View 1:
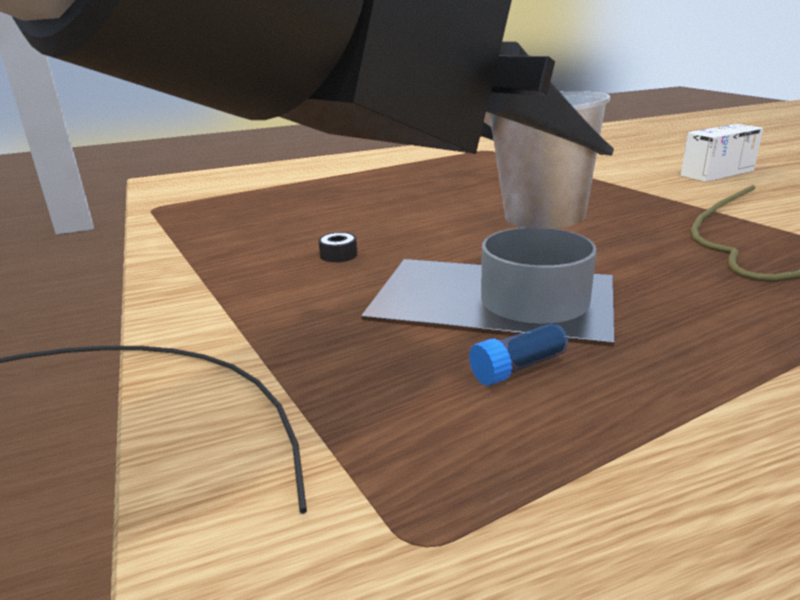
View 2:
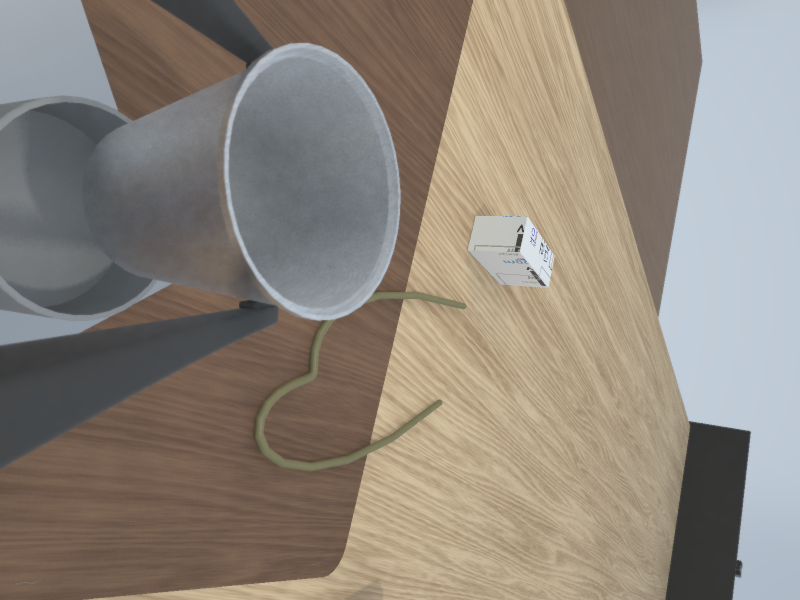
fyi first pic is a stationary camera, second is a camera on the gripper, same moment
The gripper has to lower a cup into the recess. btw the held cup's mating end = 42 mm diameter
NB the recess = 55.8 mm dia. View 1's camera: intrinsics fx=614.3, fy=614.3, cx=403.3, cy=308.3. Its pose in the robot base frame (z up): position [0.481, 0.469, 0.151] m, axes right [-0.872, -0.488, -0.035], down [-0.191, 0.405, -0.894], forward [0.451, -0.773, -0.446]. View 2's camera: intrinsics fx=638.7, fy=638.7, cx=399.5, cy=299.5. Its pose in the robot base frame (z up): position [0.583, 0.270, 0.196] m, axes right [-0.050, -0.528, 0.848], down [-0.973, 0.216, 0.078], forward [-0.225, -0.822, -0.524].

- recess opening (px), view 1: (538, 245)
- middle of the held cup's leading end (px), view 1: (544, 216)
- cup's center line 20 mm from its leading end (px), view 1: (545, 179)
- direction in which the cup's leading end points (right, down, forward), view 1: [0.09, 0.90, 0.42]
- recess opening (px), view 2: (87, 211)
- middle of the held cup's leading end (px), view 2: (155, 202)
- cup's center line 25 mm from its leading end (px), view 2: (218, 196)
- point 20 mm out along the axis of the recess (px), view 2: (135, 211)
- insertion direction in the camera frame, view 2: [-0.85, -0.08, 0.52]
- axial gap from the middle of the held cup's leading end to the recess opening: 11.8 mm
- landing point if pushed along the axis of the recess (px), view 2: (128, 202)
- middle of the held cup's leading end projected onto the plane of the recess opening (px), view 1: (543, 237)
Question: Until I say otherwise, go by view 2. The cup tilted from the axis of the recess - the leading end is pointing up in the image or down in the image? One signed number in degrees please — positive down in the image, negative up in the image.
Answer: 3
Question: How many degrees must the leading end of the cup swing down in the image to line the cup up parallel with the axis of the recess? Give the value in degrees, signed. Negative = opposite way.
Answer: -3
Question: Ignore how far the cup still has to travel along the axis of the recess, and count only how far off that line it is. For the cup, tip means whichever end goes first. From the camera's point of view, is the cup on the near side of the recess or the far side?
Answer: The far side.
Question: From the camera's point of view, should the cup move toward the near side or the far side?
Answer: Toward the near side.
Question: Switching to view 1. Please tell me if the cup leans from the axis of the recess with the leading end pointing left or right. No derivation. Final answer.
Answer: right
